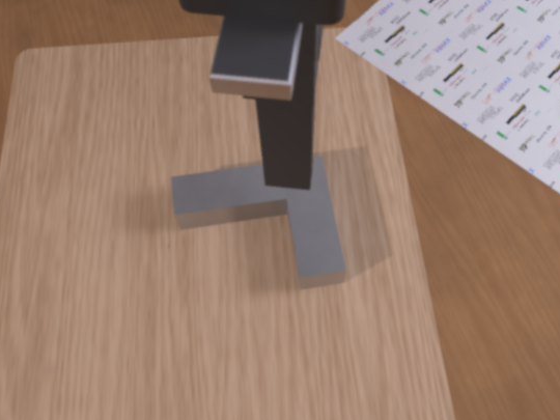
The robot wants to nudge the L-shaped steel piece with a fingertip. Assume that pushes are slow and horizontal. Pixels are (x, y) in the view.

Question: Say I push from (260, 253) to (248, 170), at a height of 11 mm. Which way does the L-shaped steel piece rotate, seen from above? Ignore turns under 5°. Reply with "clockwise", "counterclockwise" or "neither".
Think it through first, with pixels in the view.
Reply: In the view, it goes mostly up.
The center of mass is at (273, 209).
The push's line passes left of the center of mass.
Pushing up, left of the center of mass, turns it clockwise.
Answer: clockwise
